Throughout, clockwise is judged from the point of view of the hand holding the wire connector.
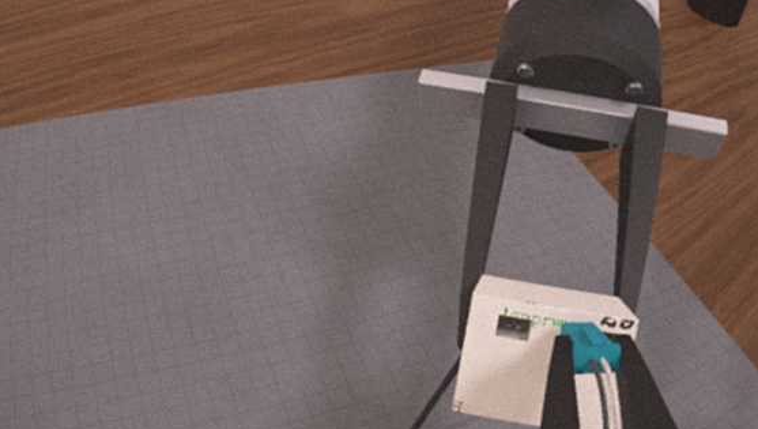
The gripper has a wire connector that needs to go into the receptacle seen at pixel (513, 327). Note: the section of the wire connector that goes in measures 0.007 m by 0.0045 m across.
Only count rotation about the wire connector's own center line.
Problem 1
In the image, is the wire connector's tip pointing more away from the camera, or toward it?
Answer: Away
